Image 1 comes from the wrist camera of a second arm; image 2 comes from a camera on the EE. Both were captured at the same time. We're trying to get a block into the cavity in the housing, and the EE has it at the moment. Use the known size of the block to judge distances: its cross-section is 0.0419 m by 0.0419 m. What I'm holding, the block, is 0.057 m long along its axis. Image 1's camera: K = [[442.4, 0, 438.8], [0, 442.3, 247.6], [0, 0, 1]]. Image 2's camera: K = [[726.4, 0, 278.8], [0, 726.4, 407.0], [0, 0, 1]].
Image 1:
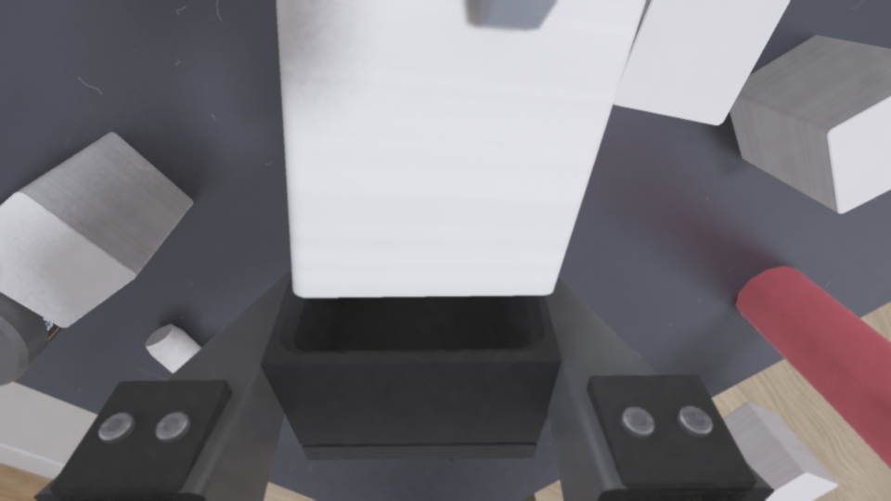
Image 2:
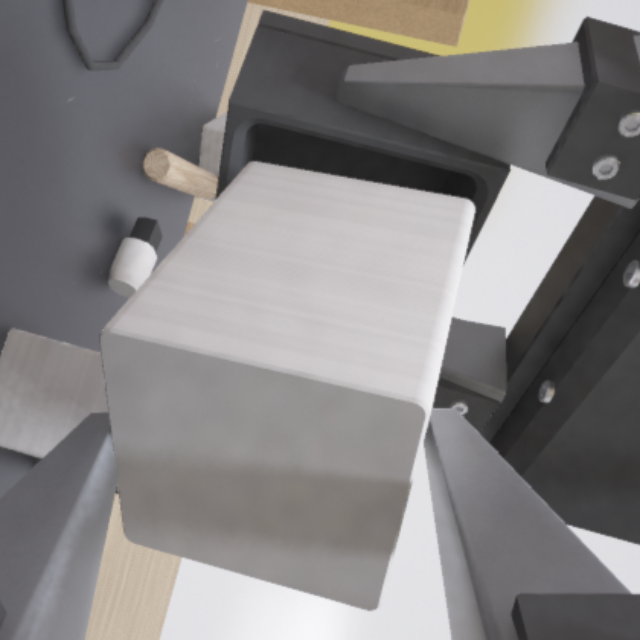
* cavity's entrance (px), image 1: (415,258)
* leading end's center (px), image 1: (415,231)
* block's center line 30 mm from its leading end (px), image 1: (433,68)
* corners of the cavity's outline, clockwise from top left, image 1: (331,199), (507,196), (536,341), (286,344)
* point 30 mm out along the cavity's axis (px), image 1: (406,128)
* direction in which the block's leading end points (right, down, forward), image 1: [-0.12, 0.85, 0.51]
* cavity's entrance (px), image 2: (335,250)
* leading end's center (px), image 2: (344,281)
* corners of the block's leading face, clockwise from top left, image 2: (245,158), (477,199), (430,389), (240,346)
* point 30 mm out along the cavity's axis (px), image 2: (320,355)
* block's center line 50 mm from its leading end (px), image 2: (267,449)
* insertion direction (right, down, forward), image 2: [0.14, -0.76, 0.64]
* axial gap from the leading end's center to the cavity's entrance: 10 mm
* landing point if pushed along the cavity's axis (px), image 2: (348,251)
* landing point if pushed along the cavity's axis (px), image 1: (417,266)
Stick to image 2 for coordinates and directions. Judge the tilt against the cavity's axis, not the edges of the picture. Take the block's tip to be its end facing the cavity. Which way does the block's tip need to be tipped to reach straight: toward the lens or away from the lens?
Toward the lens, by 10°.
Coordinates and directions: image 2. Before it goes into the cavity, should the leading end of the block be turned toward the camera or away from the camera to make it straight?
toward
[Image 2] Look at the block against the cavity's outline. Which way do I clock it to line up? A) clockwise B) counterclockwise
A
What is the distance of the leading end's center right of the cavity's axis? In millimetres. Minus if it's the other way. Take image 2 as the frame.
3
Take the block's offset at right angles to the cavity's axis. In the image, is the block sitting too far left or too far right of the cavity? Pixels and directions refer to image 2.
Right
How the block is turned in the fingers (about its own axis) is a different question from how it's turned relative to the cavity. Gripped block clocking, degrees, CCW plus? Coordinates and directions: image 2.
-6°
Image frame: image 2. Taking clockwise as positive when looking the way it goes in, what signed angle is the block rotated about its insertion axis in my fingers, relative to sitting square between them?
6°
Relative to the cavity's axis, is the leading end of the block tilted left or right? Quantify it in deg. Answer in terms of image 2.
right, 9 deg
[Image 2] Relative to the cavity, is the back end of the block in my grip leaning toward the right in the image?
No
